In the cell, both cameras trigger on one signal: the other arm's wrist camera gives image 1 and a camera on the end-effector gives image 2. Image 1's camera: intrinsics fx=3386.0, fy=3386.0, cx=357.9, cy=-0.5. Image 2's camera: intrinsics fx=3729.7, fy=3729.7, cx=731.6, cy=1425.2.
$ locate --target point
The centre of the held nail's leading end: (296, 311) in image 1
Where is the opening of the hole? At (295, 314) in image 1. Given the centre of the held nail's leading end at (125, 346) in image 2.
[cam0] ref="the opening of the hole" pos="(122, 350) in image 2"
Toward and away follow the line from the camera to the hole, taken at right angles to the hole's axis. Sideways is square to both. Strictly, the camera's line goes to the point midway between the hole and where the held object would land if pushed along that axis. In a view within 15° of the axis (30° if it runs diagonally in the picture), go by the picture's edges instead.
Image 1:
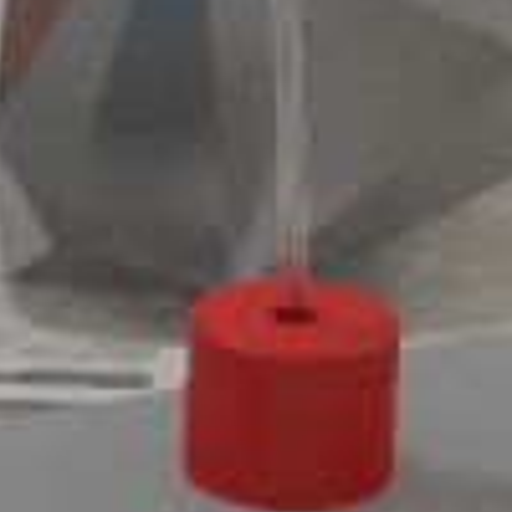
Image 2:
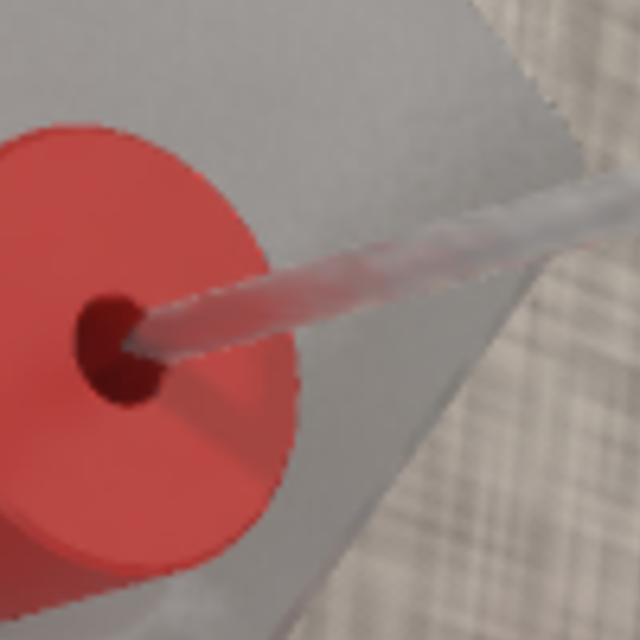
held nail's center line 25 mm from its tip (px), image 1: (286, 25)
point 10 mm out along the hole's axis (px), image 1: (301, 199)
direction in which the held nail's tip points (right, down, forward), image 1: [0.03, 0.95, 0.31]
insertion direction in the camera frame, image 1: [-0.05, 0.96, 0.27]
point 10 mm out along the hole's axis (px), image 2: (265, 297)
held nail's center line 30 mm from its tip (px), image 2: (566, 219)
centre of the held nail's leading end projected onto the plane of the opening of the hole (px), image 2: (122, 346)
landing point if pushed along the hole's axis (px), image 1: (296, 313)
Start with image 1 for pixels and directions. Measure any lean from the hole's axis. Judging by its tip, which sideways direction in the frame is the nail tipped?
Right
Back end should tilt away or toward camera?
away
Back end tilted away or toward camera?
toward
